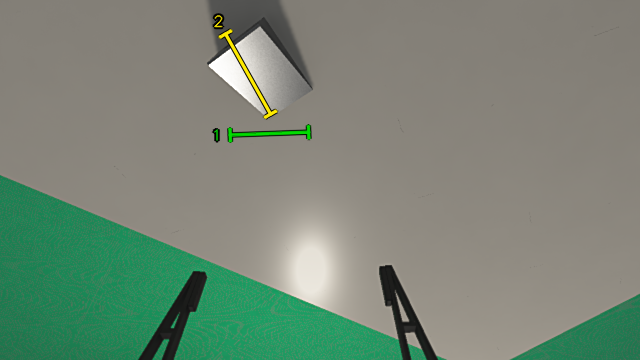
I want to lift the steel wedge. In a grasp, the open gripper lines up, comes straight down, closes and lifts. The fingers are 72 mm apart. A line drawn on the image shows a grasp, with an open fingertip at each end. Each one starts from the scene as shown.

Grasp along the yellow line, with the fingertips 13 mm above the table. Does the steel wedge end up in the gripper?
No

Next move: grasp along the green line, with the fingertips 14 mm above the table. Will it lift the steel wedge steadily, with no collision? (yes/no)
no
